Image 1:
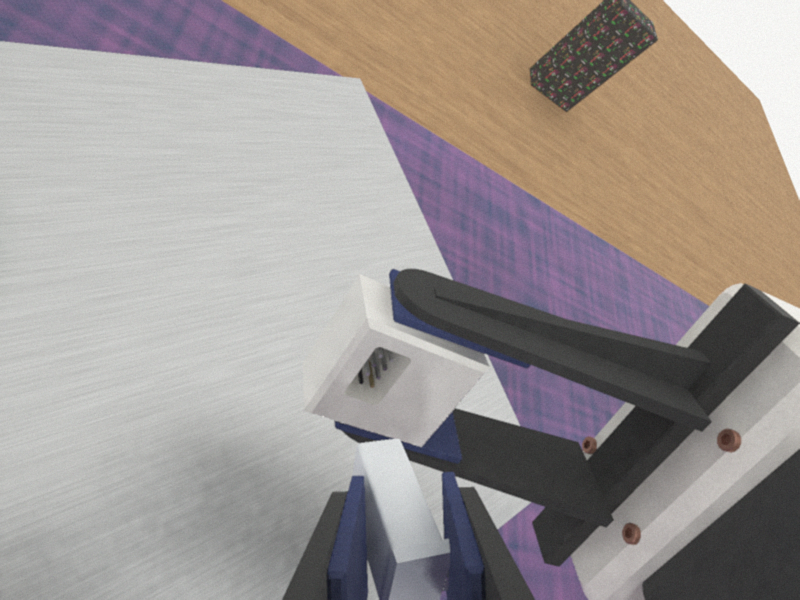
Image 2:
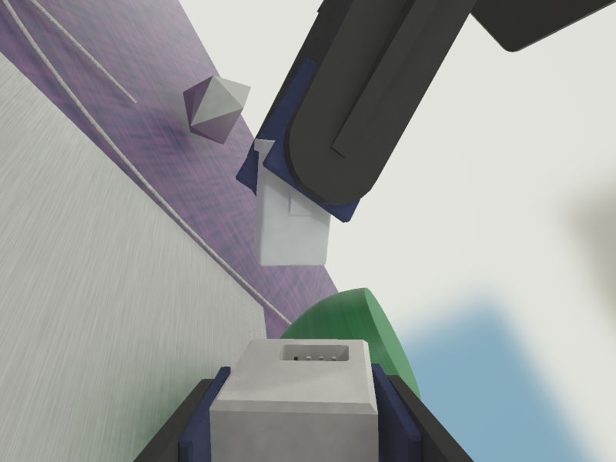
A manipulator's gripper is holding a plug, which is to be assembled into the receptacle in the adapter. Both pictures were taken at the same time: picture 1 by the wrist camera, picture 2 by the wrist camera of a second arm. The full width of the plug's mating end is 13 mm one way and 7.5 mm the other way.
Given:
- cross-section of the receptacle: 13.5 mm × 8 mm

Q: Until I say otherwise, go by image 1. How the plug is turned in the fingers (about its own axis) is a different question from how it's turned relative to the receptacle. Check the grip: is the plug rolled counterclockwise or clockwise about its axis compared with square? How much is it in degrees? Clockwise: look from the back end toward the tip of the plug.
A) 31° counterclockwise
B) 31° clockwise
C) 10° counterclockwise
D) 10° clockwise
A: D

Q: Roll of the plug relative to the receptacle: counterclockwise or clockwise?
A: counterclockwise

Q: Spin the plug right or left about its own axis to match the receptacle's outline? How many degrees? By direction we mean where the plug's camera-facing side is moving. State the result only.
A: right, 22°

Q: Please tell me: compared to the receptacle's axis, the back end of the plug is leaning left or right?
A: right

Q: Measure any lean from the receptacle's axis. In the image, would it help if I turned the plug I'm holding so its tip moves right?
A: Yes

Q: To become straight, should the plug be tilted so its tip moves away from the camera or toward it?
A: It should be tilted so its tip moves toward the camera.

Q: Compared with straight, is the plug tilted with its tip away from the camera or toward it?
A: It's tilted with its tip away from the camera.

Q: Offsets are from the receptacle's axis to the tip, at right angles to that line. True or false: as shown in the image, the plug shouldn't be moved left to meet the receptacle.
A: True

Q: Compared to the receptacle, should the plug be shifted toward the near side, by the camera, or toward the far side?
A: Toward the near side, 3.4 mm.

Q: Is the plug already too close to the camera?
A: No
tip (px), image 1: [373, 468]
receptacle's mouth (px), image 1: [377, 377]
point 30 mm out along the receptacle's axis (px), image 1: [400, 514]
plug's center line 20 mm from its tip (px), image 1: [412, 576]
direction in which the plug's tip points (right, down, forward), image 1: [-0.31, -0.51, 0.81]
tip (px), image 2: [288, 260]
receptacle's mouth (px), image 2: [314, 352]
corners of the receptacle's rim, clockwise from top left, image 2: [283, 344], [348, 345], [349, 361], [276, 360]
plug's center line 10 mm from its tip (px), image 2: [292, 209]
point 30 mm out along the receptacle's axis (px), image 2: [310, 198]
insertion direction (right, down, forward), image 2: [0.02, 0.99, 0.10]
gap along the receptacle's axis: 18.2 mm
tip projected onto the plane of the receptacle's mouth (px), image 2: [291, 351]
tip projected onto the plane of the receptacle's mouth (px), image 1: [363, 392]
